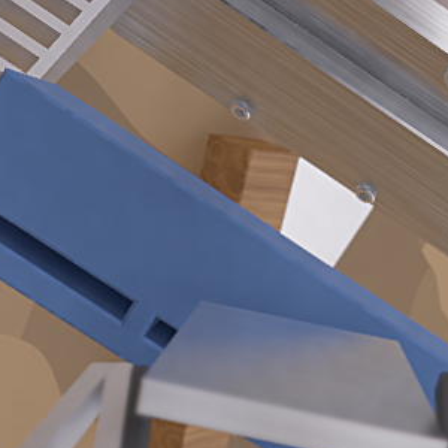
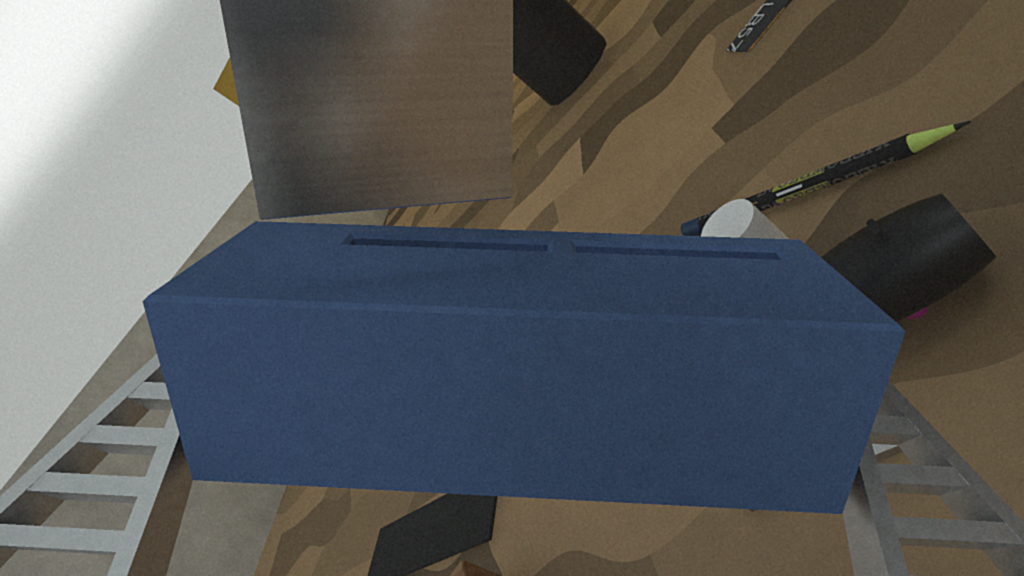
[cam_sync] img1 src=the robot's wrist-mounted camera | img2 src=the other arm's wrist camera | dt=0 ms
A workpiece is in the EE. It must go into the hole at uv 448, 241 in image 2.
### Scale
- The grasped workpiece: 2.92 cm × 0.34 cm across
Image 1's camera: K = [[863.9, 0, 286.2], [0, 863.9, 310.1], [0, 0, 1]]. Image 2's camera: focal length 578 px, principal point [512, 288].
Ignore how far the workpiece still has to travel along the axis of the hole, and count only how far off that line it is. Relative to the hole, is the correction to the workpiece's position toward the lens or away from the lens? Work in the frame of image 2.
Away from the lens
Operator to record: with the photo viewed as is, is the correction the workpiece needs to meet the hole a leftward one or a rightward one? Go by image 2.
Rightward
